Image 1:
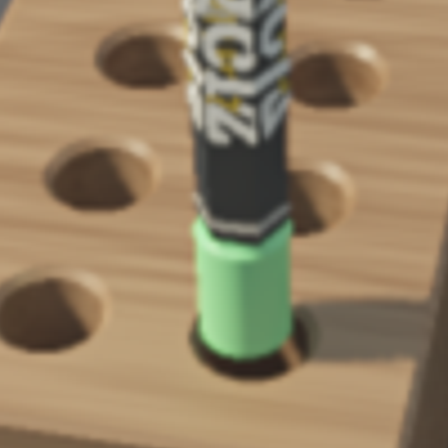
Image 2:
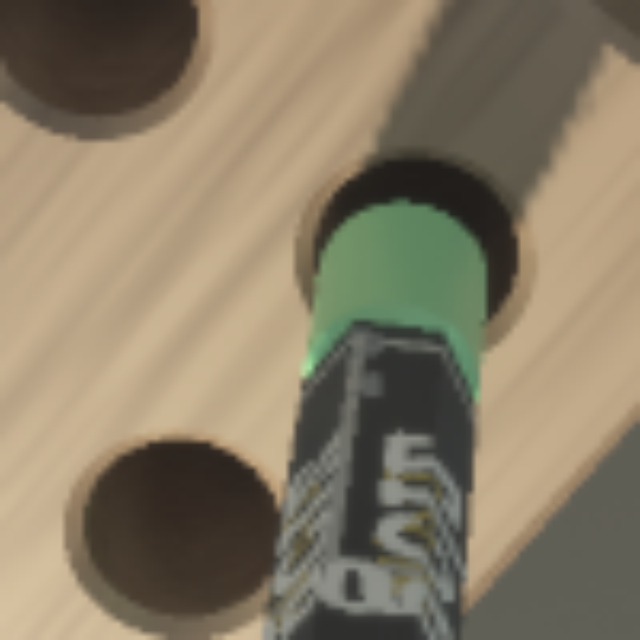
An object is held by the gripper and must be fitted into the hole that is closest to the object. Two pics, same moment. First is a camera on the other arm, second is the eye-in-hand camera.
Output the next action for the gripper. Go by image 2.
It's lined up and straight, so slide it straight in.
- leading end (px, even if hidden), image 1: (246, 332)
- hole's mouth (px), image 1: (254, 335)
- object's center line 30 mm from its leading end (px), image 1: (235, 27)
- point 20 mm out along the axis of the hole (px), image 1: (247, 141)
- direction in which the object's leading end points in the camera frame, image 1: [0.05, 0.67, 0.74]
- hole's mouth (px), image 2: (415, 260)
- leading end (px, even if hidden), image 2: (404, 270)
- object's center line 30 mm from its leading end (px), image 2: (367, 596)
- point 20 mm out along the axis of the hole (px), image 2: (386, 463)
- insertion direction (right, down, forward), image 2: [0.00, -0.45, 0.89]
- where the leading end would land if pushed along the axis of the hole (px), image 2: (404, 269)
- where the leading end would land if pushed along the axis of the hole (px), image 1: (247, 333)
